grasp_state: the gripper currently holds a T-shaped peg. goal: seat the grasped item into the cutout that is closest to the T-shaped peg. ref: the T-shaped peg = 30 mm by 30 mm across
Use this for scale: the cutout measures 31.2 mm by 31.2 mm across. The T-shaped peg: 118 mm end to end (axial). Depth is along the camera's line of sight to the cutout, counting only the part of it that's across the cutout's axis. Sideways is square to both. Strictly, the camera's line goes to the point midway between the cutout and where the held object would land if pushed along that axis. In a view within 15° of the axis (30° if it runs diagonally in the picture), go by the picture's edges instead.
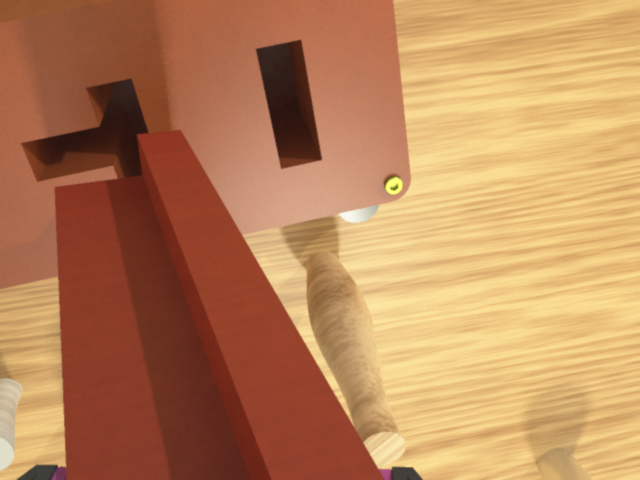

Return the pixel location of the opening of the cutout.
[89, 149]
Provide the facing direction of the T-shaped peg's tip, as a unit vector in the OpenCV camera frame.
[-0.35, -0.44, 0.83]
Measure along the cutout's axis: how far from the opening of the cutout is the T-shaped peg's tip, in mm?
18 mm
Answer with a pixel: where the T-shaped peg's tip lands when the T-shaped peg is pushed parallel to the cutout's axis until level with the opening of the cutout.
[130, 168]
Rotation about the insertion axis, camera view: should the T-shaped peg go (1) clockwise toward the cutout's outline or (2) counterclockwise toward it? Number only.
2
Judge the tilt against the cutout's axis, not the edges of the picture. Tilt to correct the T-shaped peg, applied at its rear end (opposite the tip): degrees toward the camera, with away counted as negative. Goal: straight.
-5.6°
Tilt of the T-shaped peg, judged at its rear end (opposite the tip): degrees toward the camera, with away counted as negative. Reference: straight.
5.6°
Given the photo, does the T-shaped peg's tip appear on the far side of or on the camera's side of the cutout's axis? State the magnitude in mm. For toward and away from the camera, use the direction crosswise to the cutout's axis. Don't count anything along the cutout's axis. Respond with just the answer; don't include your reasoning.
far side, 2 mm
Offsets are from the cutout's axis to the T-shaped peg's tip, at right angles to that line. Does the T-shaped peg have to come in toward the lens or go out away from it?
in
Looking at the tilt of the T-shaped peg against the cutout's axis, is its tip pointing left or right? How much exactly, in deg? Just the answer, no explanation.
left, 9.6°
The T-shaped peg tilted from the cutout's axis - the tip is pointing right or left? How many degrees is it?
left, 9.6°
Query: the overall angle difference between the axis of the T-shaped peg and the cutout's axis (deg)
11.1°
